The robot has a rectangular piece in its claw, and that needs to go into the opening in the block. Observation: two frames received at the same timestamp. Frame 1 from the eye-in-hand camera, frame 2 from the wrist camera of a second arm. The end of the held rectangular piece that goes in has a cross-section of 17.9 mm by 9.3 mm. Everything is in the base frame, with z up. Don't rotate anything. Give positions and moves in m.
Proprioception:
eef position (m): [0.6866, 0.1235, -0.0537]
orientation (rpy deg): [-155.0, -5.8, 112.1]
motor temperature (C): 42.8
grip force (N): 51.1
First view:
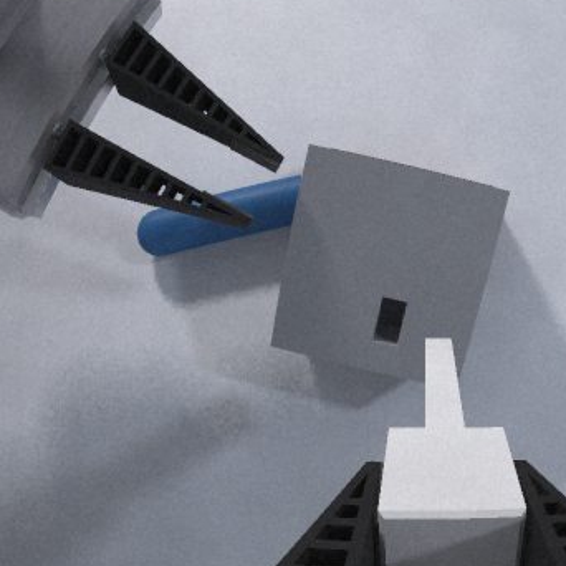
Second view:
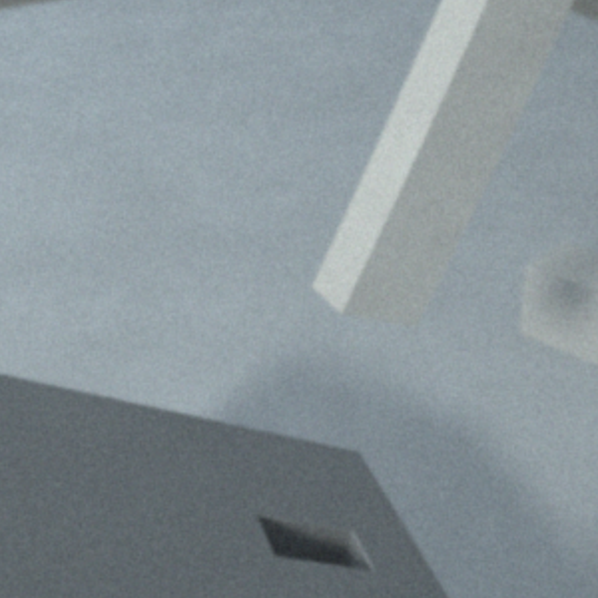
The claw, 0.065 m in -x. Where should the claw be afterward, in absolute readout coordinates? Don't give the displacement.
[0.6216, 0.1235, -0.0537]
